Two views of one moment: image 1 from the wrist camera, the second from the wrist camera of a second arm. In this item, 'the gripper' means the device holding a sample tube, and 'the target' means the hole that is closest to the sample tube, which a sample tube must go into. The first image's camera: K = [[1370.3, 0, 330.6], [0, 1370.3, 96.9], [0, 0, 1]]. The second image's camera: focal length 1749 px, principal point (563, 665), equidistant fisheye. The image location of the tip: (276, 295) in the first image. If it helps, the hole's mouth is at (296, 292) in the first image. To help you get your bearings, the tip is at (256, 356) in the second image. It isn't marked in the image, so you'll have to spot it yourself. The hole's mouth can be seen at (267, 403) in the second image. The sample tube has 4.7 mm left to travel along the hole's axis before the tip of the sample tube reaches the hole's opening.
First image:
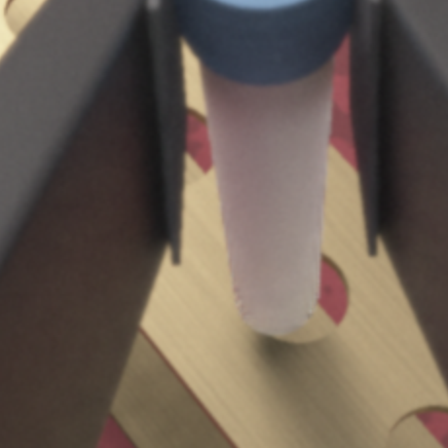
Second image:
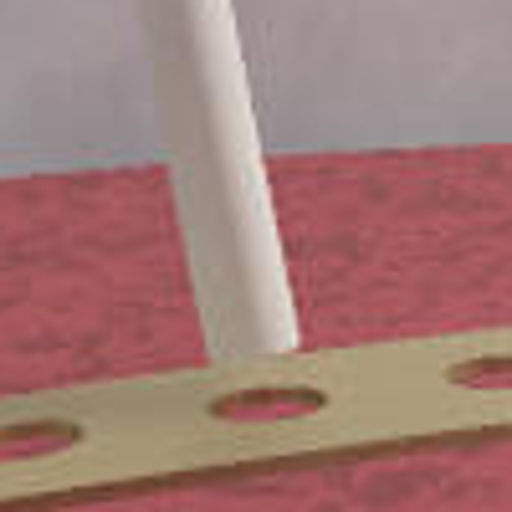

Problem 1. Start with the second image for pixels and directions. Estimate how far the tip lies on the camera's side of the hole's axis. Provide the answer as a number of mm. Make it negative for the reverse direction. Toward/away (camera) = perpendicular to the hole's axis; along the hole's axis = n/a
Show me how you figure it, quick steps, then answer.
The second image: tip at (256, 356), hole at (267, 403)
The first image: tip at (276, 295), hole at (296, 292)
Let g be the gap along the axis, d the offset away from the second image's camera, and s the offset to the right in the second image
s ≈ -1.0 mm
In the second image it looks 5.7 mm out along the axis: 0.96 g + 0.29 d = 5.7
In the first image it looks -2.5 mm across the axis (right is positive): -0.75 d - 0.67 s = -2.5
Solving: g = 4.7 mm, d = 4.2 mm
Answer: -4.2

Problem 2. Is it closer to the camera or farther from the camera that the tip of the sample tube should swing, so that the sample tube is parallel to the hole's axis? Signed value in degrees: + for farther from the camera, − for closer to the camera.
11

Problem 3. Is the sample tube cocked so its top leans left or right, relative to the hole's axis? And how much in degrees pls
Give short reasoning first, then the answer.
Tip at (256, 356)
30 mm back along its center line: (204, 113)
If it were straight, that would be at (237, 110)
The difference has a component of 33.6 px left
At about 8.54 px/mm, that's 33.6 / 8.54 = 3.9 mm
Its top leans asin(3.9 / 30) = 7° that way, so its tip points right
Answer: left, 7°

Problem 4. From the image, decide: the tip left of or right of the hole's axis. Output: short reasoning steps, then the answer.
Tip at (256, 356), hole at (267, 403)
Gap along the axis ≈ 4.7 mm
Pushed straight in, it lands at (259, 394)
Its miss has a component of 7.9 px left
Scale that way ≈ 8.33 px/mm
Offset = 7.9 / 8.33 = 0.9 mm
Answer: left
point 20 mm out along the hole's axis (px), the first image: (314, 219)
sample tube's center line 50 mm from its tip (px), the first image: (270, 164)
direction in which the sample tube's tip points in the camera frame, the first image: [-0.03, 0.39, 0.92]
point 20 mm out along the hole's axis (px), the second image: (254, 239)
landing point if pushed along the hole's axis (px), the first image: (272, 311)

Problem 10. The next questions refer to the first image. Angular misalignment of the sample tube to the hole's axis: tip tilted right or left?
right

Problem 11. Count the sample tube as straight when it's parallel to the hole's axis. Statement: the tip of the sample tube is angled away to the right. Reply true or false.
true

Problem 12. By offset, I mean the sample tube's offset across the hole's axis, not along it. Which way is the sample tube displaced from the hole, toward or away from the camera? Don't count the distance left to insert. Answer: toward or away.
toward

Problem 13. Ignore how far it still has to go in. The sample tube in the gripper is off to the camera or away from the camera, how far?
To the camera, 3.5 mm.
